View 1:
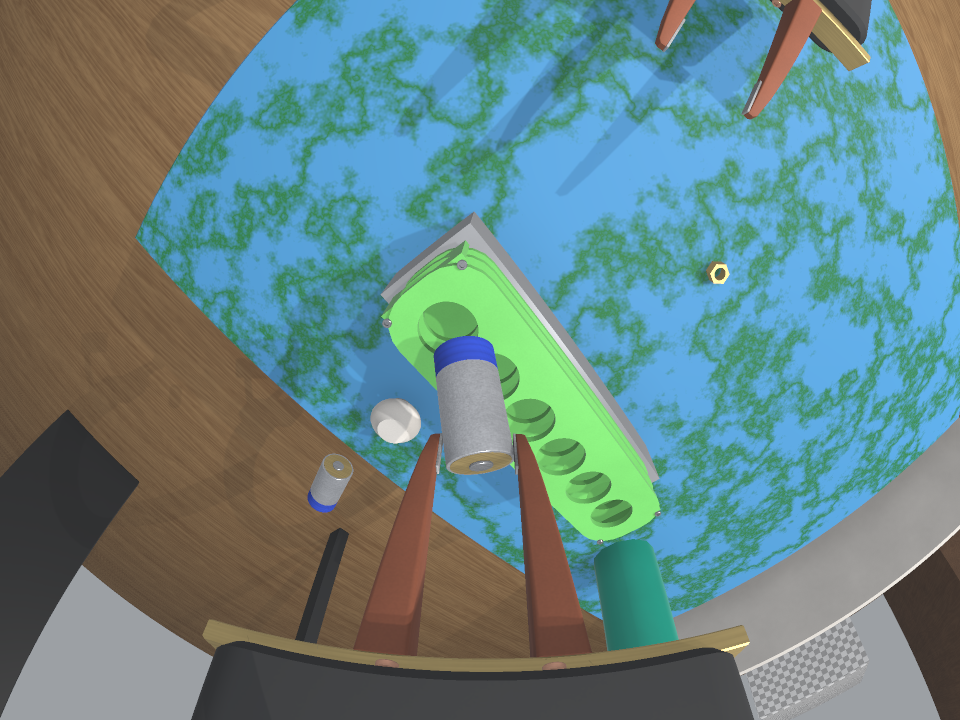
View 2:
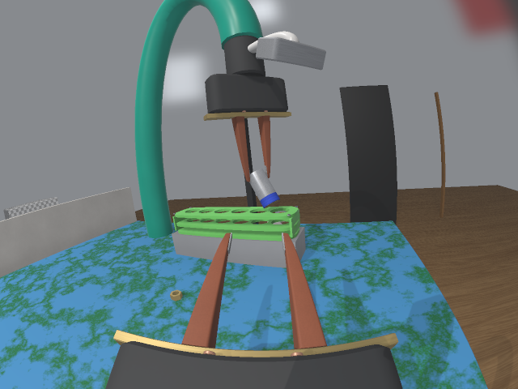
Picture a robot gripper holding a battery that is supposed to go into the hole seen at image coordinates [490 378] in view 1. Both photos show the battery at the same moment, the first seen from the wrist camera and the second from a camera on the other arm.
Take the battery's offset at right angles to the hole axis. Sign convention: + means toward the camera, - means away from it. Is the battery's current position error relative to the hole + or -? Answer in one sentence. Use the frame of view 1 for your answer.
The error is +.
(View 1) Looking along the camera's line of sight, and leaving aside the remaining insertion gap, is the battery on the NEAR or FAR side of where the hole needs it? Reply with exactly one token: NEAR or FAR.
NEAR
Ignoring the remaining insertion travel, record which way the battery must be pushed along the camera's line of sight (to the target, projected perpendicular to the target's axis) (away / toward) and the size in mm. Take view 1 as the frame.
Away, 17.7 mm
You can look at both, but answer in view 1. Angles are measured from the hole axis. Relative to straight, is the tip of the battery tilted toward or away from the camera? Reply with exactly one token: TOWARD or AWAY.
TOWARD
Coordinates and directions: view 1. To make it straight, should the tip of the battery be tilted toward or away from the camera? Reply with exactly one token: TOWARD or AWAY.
AWAY
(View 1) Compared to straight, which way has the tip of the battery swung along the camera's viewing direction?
Toward the camera
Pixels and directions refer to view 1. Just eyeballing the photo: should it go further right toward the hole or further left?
It should go further right.
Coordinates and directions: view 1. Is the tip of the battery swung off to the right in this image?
No.
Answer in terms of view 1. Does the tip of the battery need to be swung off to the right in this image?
Yes.
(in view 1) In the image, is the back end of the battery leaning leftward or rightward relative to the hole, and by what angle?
Rightward, 12°
